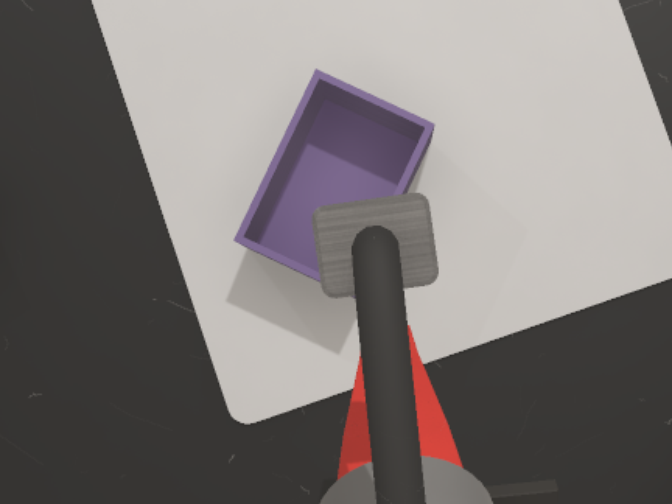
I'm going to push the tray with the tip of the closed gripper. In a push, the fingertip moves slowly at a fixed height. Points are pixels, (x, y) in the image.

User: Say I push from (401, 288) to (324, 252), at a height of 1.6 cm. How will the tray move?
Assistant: It slides, and turns clockwise by about 30° (seen from above).
